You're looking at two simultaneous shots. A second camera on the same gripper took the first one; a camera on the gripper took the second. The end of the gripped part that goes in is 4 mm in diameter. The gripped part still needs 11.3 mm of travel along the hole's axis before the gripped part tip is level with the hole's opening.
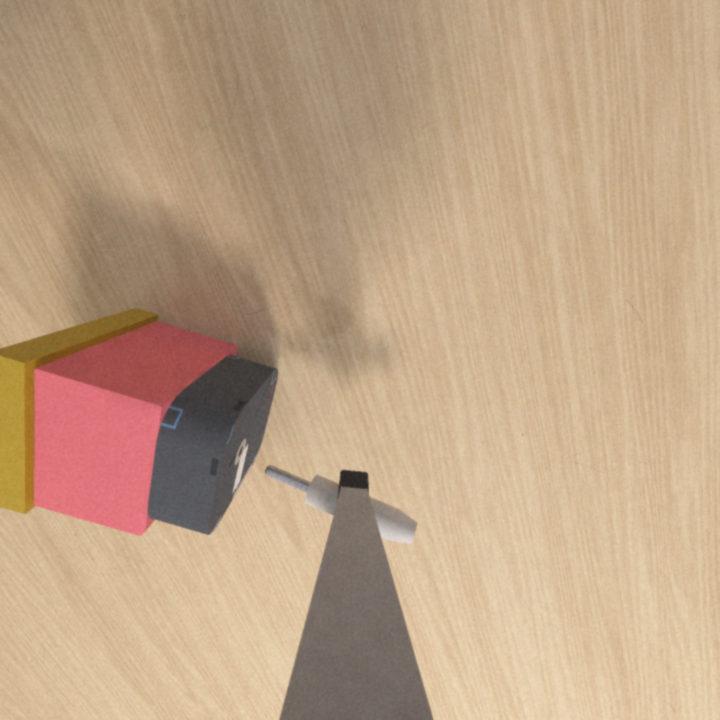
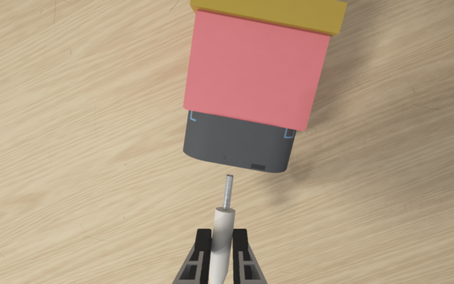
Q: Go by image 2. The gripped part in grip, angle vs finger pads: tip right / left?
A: right

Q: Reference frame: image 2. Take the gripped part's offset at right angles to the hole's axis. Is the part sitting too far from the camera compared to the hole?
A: No

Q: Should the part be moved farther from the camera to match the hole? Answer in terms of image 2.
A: Yes

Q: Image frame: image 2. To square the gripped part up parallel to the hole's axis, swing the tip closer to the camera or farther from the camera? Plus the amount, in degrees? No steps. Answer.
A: 14° closer

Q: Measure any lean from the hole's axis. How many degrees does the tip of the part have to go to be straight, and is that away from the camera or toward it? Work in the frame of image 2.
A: 14°, toward the camera

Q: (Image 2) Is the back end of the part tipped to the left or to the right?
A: right

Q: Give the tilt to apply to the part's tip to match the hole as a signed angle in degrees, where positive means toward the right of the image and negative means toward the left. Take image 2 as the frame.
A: +4°
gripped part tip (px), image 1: (266, 469)
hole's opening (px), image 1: (240, 451)
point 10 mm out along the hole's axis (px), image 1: (267, 459)
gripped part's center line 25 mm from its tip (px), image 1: (329, 496)
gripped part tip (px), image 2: (229, 174)
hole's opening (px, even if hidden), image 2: (238, 152)
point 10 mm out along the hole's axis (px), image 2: (234, 171)
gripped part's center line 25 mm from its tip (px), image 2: (223, 223)
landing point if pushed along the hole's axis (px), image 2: (234, 153)
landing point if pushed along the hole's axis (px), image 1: (236, 460)

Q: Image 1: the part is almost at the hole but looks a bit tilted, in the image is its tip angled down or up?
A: its tip is angled up.

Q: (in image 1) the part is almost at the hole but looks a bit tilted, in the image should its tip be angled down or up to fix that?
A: its tip should be angled down.

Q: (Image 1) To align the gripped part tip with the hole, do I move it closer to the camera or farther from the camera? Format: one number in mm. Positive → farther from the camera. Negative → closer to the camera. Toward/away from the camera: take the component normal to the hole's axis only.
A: 1
